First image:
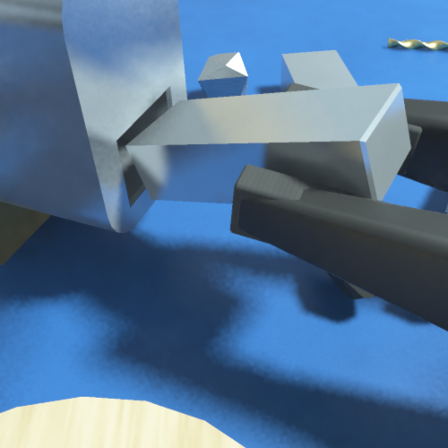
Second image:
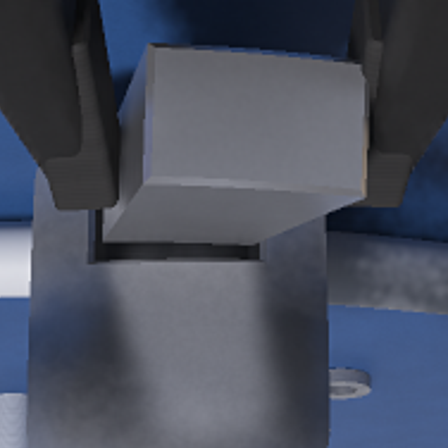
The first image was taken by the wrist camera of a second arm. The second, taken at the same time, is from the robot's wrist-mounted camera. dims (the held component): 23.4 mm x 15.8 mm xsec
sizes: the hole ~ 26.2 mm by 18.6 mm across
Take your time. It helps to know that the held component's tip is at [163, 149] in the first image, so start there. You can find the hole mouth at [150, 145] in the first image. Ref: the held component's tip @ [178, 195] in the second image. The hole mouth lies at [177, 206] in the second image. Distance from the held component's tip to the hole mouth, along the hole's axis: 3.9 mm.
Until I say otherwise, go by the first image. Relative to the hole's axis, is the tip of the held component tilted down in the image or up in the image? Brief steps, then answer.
Tip at [163, 149]
50 mm back along its center line: [338, 146]
If it were straight, that would be at [351, 189]
The difference has a component of 37.3 px up in the image
At about 4.48 px/mm, that's 37.3 / 4.48 = 8.3 mm
Its rear end leans asin(8.3 / 50) = 10° that way, so its tip points down in the image
So: down
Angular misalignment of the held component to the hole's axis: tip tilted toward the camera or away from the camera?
away
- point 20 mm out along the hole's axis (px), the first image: [220, 160]
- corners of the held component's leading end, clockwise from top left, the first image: [126, 146], [176, 104], [195, 151], [149, 195]
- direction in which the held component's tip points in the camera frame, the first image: [-0.83, -0.07, 0.55]
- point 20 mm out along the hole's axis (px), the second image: [177, 147]
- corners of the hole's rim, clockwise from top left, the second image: [96, 159], [259, 158], [260, 257], [93, 258]
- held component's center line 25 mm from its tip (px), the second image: [204, 170]
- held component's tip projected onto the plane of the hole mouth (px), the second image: [178, 205]
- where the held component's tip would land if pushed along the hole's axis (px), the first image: [150, 146]
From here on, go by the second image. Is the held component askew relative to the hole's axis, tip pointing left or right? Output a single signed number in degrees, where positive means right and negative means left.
-8
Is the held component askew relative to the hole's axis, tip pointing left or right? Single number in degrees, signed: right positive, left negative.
-8
